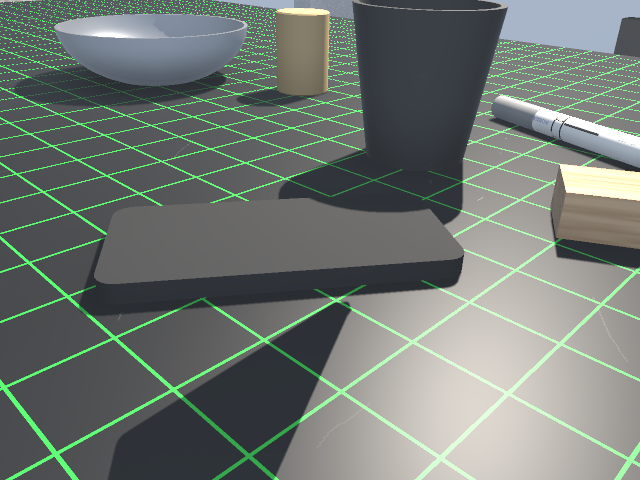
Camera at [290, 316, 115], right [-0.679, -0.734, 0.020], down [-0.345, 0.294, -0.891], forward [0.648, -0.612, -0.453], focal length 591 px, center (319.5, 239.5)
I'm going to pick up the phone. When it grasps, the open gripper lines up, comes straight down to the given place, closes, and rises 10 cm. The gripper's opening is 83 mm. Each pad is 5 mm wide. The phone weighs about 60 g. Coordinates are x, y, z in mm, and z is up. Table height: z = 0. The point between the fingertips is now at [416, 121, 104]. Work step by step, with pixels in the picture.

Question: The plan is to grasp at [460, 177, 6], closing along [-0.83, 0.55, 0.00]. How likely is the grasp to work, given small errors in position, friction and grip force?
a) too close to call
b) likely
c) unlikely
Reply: Open fingertips: [272, 195] and [292, 286]
Their height above the table: 6 mm
Way in: clear.
The fingers overlap it by 3 mm from their tips.
Width at the pads: 65 mm
Once gripped, the pads press on it head-on.
Weight: about 60 g
Center of mass: [280, 240], 0 mm horizontally from the middle of where it's gripped
The pads can hold that.
Answer: b
